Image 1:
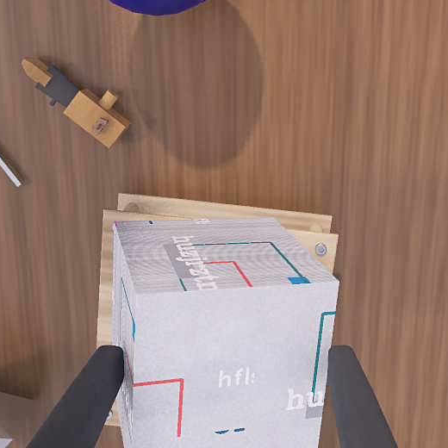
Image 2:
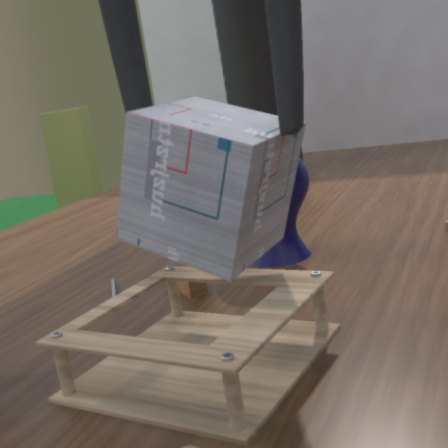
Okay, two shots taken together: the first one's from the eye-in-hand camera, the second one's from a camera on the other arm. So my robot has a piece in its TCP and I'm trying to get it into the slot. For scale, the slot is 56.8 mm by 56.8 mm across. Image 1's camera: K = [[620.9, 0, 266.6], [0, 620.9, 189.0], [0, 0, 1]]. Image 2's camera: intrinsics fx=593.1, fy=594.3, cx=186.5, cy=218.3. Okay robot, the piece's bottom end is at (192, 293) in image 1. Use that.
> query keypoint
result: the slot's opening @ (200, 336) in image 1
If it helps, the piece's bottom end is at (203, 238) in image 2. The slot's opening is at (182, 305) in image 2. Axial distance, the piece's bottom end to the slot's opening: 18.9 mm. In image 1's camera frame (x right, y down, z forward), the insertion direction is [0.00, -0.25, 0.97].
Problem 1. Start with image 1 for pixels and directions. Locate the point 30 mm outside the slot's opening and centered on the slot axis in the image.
(190, 382)

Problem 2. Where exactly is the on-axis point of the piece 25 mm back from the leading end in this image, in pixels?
(211, 331)

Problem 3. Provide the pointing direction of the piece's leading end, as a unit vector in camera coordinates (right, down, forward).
[-0.32, -0.28, 0.90]

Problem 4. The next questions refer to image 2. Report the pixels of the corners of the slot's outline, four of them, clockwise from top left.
(76, 329), (163, 277), (281, 282), (209, 345)

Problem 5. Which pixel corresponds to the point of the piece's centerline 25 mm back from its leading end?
(211, 180)

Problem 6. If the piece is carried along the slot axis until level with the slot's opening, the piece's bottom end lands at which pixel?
(209, 282)

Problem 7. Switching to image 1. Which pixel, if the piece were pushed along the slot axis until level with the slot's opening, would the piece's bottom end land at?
(199, 271)

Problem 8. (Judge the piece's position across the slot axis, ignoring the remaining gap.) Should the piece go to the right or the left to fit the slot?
It should go to the right.

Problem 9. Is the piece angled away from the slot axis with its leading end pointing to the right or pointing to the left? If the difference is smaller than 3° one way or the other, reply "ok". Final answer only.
left

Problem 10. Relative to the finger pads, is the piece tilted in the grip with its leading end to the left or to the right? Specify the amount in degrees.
19° left

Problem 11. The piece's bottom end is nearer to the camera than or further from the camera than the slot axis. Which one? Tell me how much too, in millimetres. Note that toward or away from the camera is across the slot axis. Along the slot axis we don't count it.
24.7 mm nearer

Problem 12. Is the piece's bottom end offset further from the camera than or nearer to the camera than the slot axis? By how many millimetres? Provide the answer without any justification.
24.7 mm nearer

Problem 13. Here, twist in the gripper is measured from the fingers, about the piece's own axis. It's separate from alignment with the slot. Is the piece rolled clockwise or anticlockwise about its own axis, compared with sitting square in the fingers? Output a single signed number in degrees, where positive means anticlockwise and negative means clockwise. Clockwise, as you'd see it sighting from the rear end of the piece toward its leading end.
-5

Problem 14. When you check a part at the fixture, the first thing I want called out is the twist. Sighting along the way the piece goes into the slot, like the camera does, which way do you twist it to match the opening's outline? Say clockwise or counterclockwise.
clockwise

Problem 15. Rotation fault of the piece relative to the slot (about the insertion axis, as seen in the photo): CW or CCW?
CCW

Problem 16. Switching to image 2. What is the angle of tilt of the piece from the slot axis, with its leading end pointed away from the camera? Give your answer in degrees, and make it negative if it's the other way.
12
